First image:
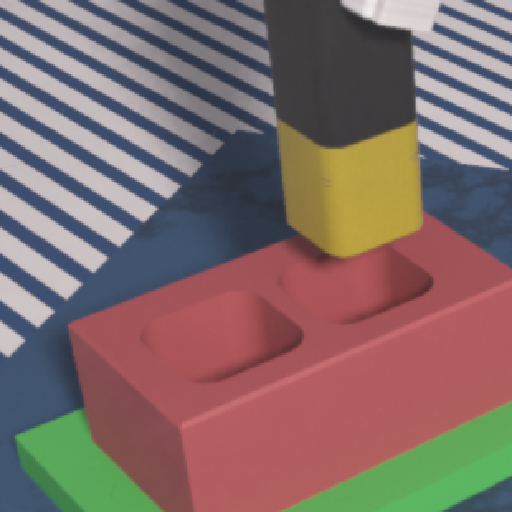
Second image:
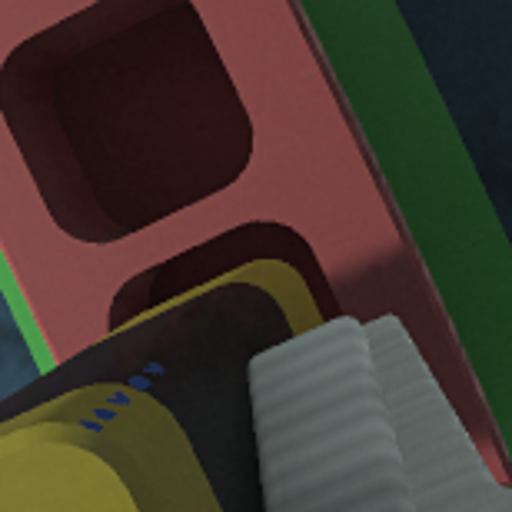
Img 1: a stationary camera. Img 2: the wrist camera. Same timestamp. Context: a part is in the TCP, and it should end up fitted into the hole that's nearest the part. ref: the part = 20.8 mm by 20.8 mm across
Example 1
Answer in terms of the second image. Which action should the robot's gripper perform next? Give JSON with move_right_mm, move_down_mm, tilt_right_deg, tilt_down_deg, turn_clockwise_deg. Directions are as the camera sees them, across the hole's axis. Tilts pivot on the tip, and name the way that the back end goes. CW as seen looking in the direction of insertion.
{"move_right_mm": -1.8, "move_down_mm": -1.0, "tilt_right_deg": 1, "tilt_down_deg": 0, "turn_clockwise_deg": 0}
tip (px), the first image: [354, 223]
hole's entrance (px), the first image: [355, 280]
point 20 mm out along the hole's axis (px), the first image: [347, 189]
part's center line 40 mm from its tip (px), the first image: [339, 27]
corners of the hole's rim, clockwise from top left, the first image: [265, 276], [372, 234], [446, 285], [336, 332]
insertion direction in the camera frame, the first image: [0.00, 0.81, 0.59]
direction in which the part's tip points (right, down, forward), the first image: [-0.01, 0.80, 0.59]
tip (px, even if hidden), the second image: [240, 379]
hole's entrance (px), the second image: [236, 351]
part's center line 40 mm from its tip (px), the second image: [167, 475]
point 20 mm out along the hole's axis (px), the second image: [210, 382]
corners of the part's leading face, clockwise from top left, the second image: [116, 332], [284, 253], [365, 426], [196, 498]
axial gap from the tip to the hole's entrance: 1.2 cm
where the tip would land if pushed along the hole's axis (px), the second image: [252, 361]
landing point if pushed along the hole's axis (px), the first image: [359, 275]
